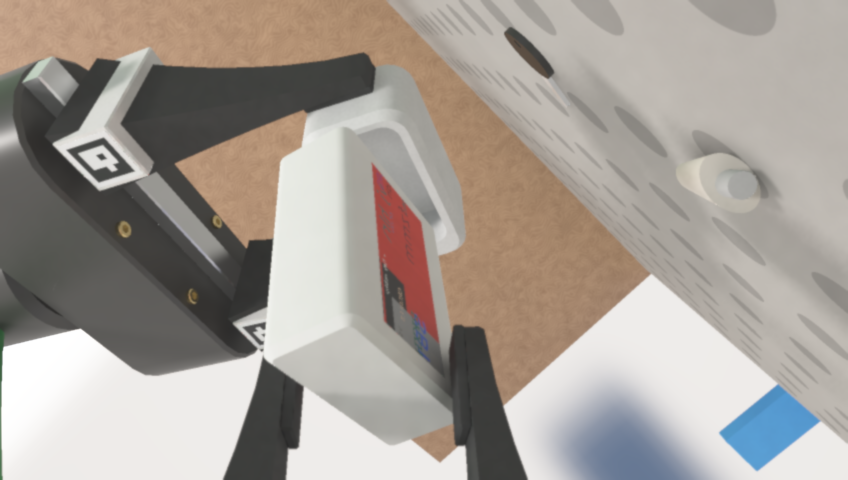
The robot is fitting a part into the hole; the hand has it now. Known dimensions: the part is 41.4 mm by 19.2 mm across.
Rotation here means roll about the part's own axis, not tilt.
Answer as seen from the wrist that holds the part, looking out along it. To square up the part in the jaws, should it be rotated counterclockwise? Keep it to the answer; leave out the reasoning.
No
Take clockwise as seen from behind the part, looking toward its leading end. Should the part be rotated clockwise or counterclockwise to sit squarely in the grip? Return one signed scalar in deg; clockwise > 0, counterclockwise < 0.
32
